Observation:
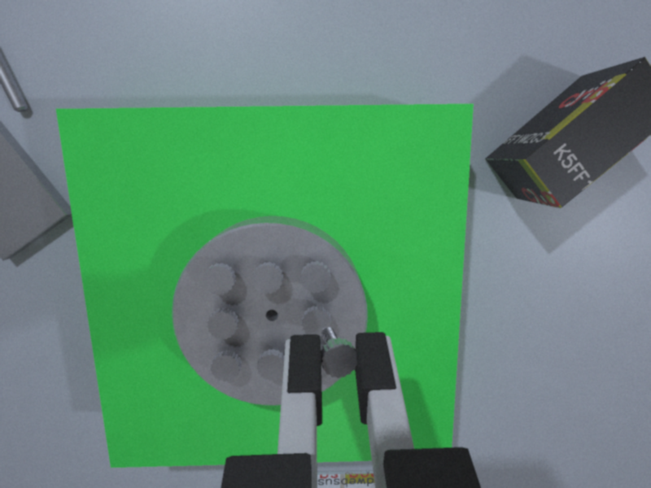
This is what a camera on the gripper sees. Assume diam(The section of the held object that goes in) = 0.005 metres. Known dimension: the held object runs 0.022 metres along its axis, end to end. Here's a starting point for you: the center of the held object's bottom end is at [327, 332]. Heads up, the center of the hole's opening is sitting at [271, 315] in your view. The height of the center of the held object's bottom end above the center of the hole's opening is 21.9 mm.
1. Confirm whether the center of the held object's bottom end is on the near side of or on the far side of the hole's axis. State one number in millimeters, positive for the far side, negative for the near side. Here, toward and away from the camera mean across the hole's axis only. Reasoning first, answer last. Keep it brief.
Tip at [327, 332], hole at [271, 315]
Gap along the axis ≈ 21.9 mm
Pushed straight in, it lands at [326, 310]
Its miss has a component of 10.8 px to the near side
Scale that way ≈ 2.21 px/mm
Offset = 10.8 / 2.21 = 4.9 mm
Answer: -4.9
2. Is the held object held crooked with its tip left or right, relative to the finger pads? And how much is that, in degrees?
9 degrees left
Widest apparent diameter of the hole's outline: 13 px
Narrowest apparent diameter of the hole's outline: 12 px
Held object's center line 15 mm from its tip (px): [335, 351]
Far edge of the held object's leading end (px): [326, 338]
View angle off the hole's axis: 23 degrees
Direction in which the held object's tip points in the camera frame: [-0.18, -0.21, 0.96]
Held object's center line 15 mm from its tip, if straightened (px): [328, 352]
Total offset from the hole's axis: 23.2 mm
